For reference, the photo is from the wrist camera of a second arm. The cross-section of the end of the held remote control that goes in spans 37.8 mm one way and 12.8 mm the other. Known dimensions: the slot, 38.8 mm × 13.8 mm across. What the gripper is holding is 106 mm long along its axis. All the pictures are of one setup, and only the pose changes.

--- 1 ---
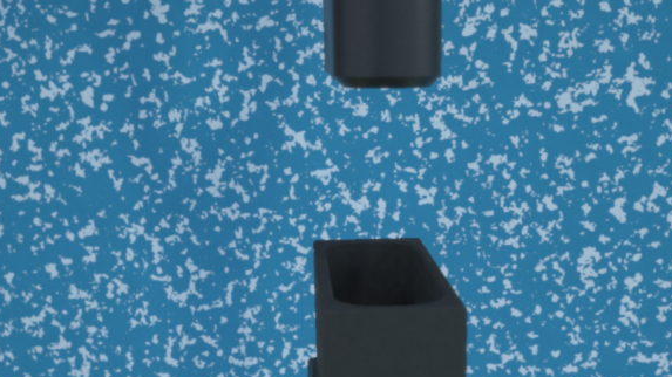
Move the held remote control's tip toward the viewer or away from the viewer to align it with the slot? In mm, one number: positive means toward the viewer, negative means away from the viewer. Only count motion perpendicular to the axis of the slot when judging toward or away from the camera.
0.0
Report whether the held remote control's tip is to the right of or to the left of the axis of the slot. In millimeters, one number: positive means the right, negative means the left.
0.0
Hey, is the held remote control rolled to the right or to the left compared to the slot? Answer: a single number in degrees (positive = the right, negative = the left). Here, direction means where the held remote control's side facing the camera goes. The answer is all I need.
0
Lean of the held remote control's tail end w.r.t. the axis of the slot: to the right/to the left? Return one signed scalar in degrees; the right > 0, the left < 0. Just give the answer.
0
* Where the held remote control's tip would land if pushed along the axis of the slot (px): x=378, y=268

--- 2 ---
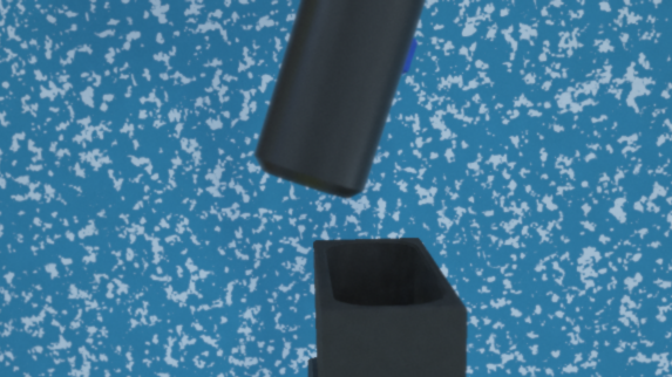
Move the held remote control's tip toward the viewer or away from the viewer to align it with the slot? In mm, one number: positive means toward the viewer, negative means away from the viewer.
-8.0
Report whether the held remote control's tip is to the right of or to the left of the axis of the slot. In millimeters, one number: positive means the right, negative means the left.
-9.4
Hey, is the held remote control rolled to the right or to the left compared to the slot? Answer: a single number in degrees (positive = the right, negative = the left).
-1
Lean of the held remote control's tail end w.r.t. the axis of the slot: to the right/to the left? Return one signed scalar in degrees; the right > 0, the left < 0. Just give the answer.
19
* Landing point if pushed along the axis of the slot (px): x=309, y=283

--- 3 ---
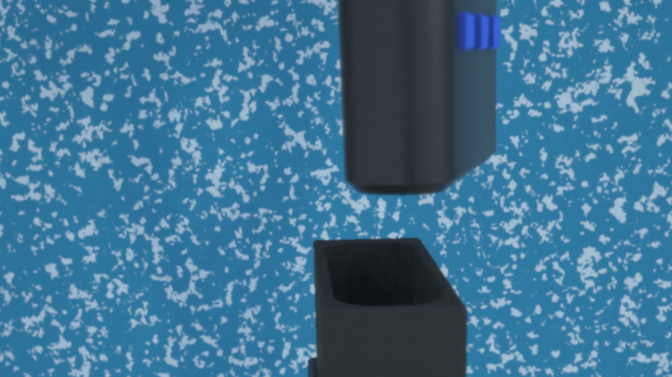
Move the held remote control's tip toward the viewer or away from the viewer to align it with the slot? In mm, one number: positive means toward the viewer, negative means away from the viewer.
-7.7
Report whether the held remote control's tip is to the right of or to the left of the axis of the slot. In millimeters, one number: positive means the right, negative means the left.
6.6
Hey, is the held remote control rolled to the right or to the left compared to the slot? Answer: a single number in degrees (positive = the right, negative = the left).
-21
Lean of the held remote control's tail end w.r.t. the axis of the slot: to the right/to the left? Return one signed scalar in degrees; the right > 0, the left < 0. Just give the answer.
-1
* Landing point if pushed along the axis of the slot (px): x=427, y=281

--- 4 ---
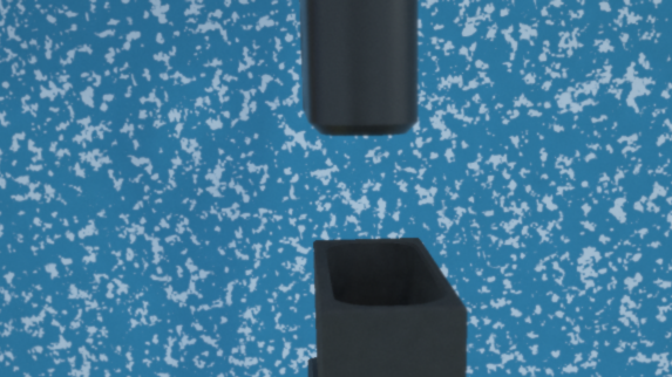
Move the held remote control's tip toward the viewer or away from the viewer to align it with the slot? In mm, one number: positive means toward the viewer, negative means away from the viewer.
-1.7
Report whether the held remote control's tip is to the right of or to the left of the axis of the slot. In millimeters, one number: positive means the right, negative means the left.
-3.0
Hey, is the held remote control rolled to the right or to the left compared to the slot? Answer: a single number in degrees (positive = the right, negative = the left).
1
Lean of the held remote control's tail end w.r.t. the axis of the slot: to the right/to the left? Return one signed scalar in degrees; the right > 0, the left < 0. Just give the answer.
0
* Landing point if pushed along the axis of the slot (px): x=356, y=271

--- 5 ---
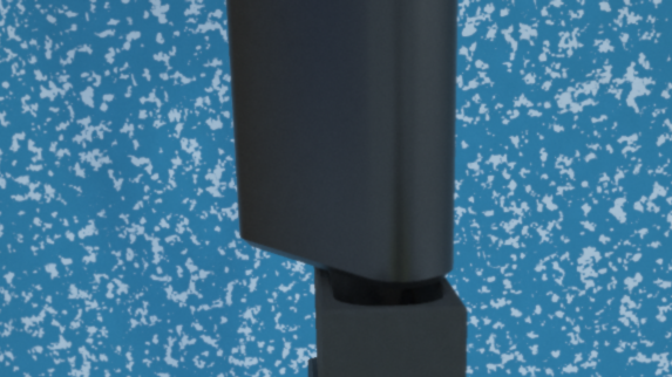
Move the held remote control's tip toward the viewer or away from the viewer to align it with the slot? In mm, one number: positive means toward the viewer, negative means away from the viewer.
1.0
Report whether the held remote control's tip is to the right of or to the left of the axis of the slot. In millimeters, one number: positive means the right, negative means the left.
-5.4
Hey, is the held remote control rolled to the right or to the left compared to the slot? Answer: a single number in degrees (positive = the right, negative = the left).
36
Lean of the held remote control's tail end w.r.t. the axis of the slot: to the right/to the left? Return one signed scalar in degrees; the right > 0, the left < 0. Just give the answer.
0
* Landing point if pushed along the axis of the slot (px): x=339, y=267

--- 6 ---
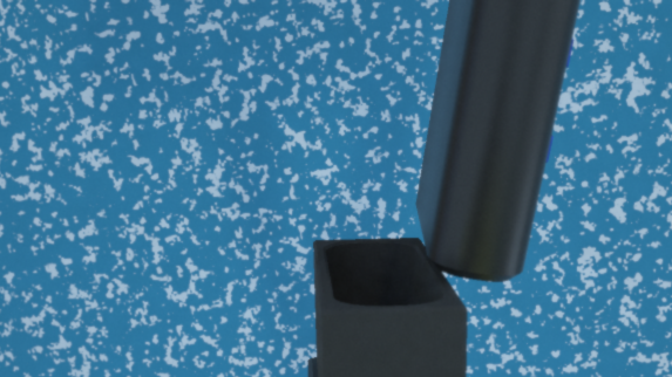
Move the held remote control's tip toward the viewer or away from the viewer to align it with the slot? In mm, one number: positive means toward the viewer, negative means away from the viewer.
7.9
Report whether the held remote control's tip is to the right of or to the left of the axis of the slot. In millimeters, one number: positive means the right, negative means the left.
11.9
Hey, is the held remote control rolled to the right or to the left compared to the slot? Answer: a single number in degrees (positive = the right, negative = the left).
-4
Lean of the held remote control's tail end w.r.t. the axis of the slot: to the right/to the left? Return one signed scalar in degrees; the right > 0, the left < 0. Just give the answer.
9
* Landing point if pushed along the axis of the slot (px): x=462, y=255

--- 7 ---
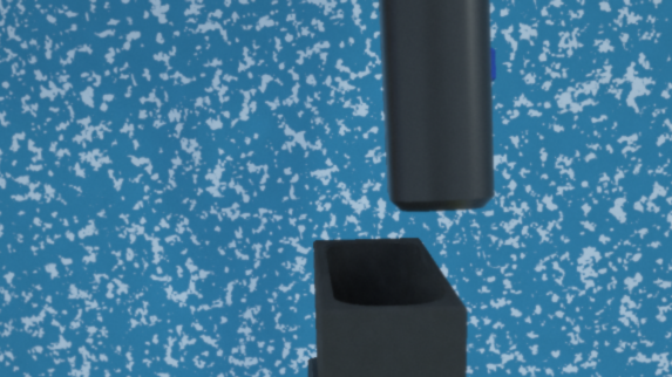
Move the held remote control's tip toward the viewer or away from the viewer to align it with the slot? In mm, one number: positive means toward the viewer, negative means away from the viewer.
0.9
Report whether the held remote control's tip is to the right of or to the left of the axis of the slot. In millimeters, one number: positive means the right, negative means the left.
7.8
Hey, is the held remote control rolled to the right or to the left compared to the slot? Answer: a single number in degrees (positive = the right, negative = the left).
-5
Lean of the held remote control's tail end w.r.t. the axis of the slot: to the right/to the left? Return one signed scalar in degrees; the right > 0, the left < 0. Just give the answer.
-2
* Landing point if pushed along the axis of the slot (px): x=435, y=266

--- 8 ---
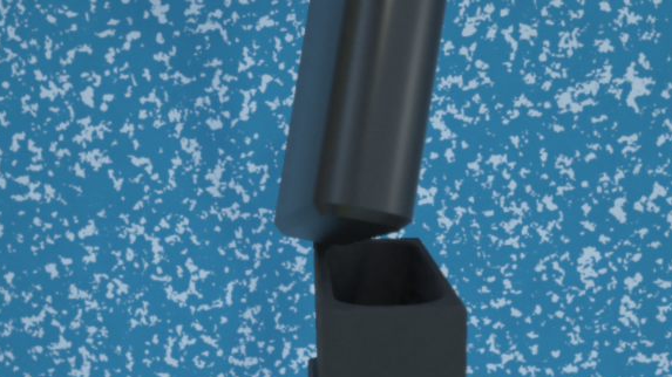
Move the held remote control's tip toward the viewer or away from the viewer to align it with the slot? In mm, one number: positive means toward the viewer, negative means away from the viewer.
-0.5
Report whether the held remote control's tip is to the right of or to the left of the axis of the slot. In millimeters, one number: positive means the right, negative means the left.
-6.0
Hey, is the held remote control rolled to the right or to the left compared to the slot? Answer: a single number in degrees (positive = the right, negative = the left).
9
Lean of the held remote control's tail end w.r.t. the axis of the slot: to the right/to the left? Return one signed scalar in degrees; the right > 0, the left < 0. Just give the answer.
10
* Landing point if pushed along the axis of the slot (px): x=335, y=269
